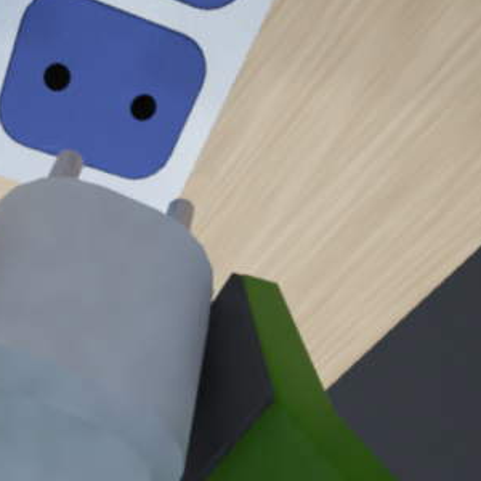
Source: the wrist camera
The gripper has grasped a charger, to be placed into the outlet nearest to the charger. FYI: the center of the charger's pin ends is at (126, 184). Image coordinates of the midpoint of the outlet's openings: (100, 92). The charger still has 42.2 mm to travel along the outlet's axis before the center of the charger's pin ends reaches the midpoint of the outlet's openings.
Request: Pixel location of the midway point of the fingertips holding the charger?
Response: (66, 304)
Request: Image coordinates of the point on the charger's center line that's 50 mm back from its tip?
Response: (39, 431)
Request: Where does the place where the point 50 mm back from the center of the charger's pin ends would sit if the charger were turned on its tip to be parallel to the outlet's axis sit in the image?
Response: (187, 391)
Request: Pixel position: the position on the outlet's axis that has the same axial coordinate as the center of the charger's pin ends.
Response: (126, 177)
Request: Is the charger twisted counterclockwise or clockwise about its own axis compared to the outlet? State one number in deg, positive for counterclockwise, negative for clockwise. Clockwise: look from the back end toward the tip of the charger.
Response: +1
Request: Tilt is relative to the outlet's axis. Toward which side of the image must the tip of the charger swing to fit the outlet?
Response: Left
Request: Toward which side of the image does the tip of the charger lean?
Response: Right
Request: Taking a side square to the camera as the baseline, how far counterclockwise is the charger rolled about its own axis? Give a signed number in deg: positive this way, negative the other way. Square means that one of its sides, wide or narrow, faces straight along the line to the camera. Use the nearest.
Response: -4
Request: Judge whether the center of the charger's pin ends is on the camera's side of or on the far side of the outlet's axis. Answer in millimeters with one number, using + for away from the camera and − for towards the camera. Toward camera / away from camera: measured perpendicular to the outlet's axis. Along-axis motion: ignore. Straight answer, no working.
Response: +1
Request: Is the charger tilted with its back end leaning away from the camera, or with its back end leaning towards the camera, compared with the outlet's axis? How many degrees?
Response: away, 3°
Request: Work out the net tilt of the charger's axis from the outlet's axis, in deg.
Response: 20°
